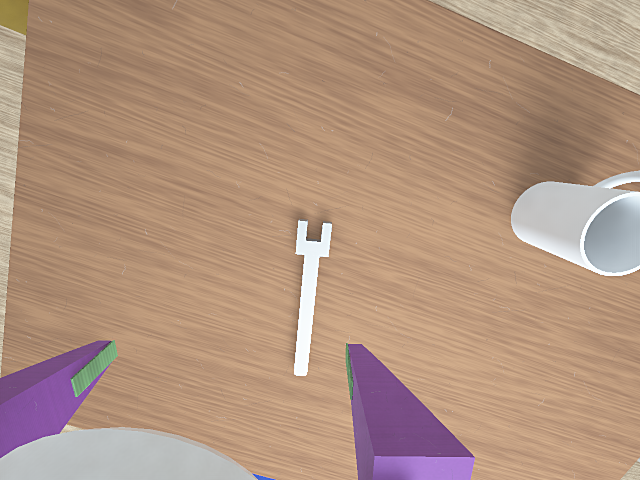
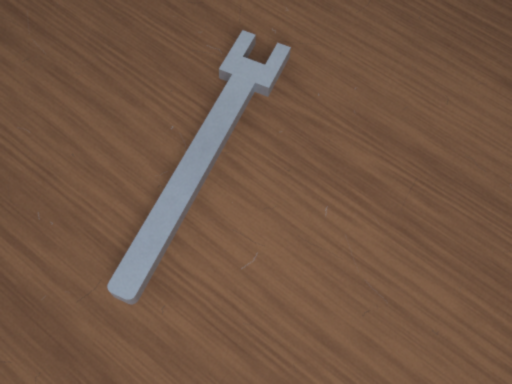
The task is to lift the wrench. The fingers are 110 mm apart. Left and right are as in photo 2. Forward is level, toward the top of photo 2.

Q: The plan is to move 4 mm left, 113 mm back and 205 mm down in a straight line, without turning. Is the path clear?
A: No.
